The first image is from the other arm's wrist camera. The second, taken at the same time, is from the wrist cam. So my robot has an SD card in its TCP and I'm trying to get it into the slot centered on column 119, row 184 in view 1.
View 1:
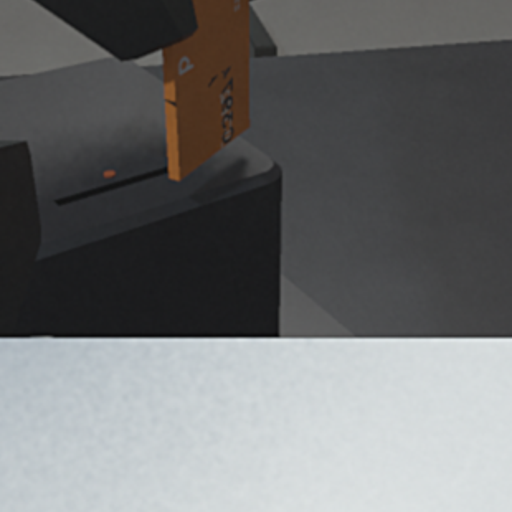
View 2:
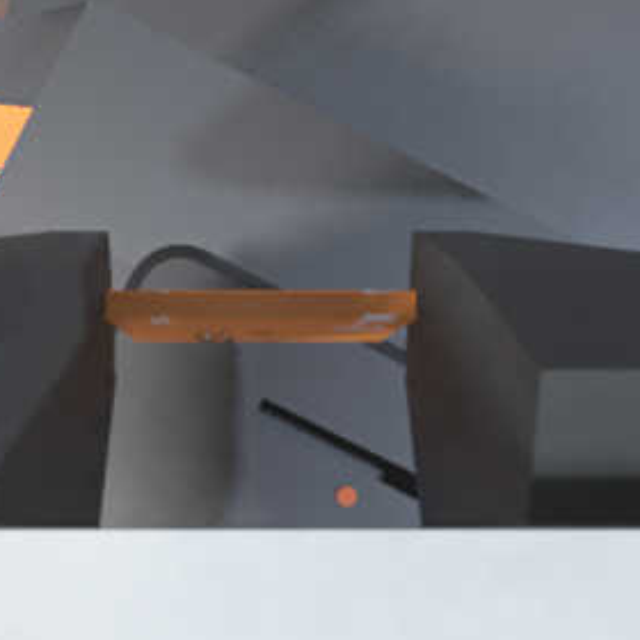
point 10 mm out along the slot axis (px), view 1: [115, 134]
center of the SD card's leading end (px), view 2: [258, 331]
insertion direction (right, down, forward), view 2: [-0.01, 0.06, 1.00]

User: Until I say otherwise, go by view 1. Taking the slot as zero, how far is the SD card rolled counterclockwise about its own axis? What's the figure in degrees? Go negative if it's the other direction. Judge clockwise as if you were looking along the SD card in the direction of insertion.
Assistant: 27
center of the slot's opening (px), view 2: [364, 461]
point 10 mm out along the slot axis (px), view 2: [372, 463]
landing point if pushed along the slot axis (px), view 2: [258, 334]
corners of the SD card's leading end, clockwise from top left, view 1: [169, 178], [240, 125], [249, 128], [179, 181]
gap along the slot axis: 0.0051 m
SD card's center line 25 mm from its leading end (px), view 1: [207, 20]
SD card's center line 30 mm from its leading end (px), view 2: [260, 305]
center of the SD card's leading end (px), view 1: [211, 152]

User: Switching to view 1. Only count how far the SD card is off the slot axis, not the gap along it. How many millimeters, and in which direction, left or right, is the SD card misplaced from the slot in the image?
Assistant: 16.8 mm, right

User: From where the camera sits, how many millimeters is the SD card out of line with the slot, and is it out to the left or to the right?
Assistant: 16.8 mm, to the right
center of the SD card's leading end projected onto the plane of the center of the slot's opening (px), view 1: [212, 176]

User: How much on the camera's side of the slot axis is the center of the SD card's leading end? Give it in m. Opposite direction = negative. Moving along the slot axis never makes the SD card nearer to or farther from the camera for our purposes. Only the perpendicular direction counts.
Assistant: -0.0011

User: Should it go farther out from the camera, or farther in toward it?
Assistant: Farther in toward the camera, 1.1 mm.

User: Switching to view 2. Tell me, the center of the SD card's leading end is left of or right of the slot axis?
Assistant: left
